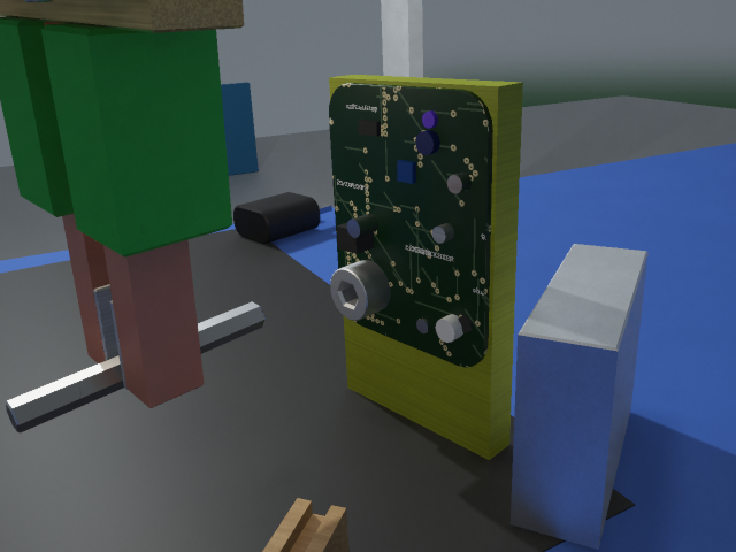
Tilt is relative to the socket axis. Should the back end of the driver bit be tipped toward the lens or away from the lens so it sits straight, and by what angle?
Toward the lens, 3°

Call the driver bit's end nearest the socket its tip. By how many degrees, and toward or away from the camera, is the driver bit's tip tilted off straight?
3 degrees, toward the camera.

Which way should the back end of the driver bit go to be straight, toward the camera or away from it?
Toward the camera, by 3°.

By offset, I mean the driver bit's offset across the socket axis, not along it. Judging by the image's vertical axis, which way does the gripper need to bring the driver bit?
Down

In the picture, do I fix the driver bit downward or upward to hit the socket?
Fix it downward in the picture.

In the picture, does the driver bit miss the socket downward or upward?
It misses upward in the picture.
